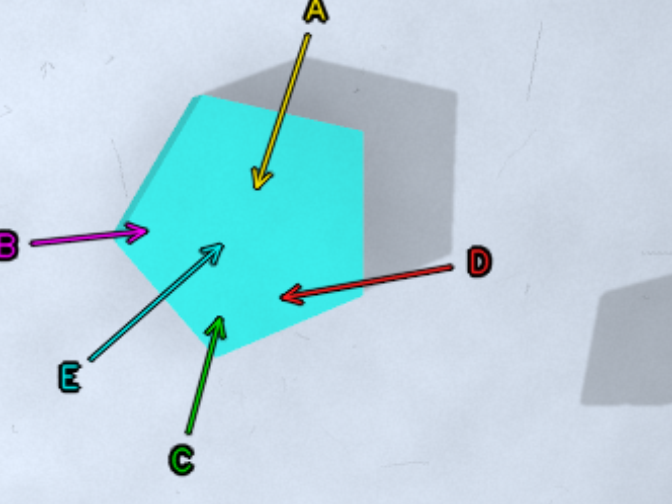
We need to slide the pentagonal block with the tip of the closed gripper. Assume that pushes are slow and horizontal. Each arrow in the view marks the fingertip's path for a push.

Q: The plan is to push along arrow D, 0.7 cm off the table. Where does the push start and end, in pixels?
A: From [450, 267] to [283, 297]

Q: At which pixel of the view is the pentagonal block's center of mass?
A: [245, 224]

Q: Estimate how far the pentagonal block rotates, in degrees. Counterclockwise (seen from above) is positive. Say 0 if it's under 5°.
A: -25
